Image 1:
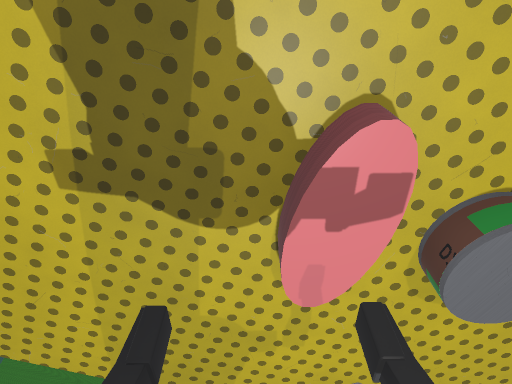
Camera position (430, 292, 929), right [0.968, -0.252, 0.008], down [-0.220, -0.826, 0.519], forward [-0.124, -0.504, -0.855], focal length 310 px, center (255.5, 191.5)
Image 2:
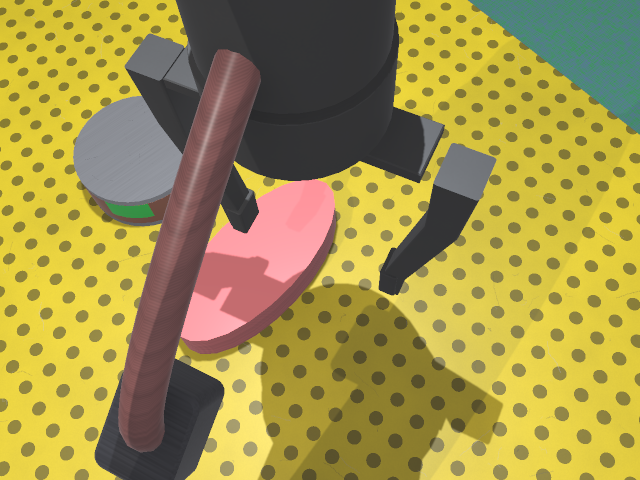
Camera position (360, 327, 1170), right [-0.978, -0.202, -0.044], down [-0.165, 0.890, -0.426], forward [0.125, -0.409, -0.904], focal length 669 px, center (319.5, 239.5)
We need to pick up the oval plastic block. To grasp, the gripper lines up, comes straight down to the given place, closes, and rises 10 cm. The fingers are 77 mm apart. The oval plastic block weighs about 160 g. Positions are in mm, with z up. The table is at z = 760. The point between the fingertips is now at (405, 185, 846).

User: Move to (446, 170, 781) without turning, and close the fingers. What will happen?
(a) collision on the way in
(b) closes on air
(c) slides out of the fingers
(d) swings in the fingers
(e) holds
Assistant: e

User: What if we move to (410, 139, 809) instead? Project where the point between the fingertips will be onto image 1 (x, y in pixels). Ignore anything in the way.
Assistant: (288, 308)

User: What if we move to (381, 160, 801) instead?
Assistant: (231, 282)

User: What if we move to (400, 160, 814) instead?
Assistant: (264, 296)

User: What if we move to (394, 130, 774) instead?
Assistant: (264, 279)

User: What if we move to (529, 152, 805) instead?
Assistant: (503, 248)

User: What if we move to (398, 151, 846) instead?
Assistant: (265, 364)

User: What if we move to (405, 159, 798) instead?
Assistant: (271, 272)

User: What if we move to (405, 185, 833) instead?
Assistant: (262, 290)
